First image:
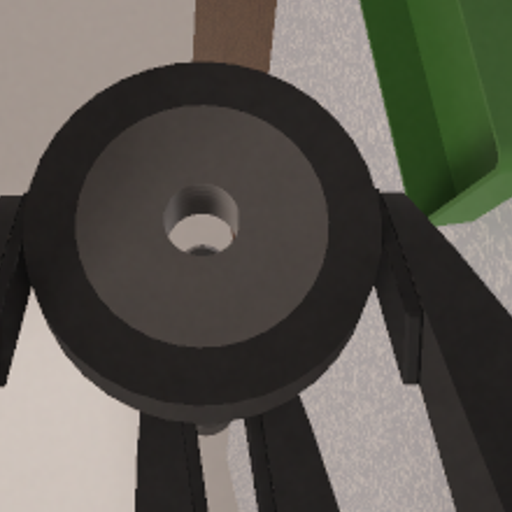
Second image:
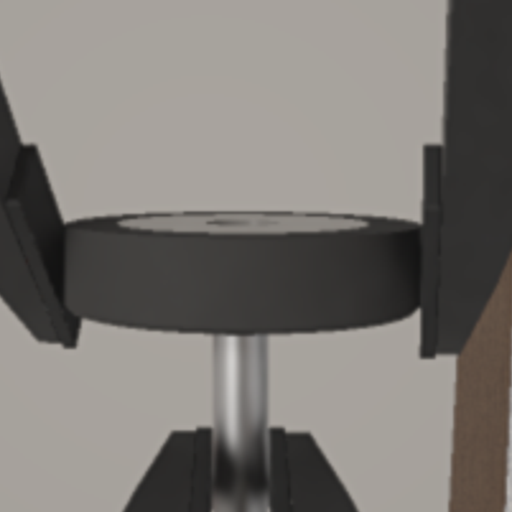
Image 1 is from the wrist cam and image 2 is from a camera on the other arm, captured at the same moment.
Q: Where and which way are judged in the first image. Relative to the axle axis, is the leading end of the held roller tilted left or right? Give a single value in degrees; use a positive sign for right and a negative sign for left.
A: 0

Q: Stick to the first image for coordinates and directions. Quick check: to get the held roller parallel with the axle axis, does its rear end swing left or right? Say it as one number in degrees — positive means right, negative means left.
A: 0

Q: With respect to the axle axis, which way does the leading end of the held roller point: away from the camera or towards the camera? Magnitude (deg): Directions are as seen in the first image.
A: 0°

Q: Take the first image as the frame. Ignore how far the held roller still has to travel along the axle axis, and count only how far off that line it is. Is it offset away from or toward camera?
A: Away

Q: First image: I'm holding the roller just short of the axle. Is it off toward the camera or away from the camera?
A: It's off away from the camera.
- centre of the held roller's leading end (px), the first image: (202, 247)
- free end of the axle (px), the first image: (202, 268)
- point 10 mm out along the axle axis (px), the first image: (202, 245)
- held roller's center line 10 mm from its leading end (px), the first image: (201, 224)
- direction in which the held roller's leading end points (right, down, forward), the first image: [0.02, 0.52, 0.85]
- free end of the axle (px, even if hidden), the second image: (240, 326)
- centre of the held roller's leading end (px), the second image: (242, 307)
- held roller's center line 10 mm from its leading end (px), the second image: (242, 236)
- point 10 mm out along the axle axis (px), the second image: (240, 255)
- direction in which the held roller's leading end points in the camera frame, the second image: [0.00, 1.00, 0.07]
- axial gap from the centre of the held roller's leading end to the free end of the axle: 2.4 mm
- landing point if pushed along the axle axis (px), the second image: (242, 323)
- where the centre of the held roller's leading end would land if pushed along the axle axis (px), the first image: (202, 253)

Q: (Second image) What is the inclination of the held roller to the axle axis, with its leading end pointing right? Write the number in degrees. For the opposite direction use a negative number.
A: 0
